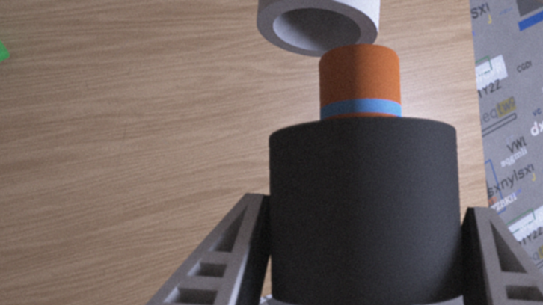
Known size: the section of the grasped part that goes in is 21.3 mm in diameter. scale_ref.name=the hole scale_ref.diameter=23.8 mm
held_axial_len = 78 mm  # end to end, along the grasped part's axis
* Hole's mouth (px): (317, 31)
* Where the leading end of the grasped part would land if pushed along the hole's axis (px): (360, 31)
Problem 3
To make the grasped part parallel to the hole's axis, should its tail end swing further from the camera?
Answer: No
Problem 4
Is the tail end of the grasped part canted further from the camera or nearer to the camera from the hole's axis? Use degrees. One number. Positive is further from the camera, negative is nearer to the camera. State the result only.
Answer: 3
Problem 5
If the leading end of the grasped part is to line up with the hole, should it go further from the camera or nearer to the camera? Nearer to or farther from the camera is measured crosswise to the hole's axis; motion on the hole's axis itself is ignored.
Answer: Further
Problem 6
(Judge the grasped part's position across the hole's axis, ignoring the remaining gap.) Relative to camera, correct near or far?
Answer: Far
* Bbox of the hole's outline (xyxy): [273, 7, 360, 51]
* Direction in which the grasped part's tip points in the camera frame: [-0.03, -1.00, 0.08]
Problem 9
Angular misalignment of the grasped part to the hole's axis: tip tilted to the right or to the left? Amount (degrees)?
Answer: Left, 6°
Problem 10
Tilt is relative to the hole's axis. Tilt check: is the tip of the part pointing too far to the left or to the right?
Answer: left
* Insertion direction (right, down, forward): [0.07, -0.99, 0.13]
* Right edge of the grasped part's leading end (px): (396, 58)
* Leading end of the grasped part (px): (358, 59)
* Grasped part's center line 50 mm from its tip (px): (364, 249)
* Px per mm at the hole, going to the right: 3.7
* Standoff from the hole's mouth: 7.9 mm
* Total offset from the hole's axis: 11.8 mm
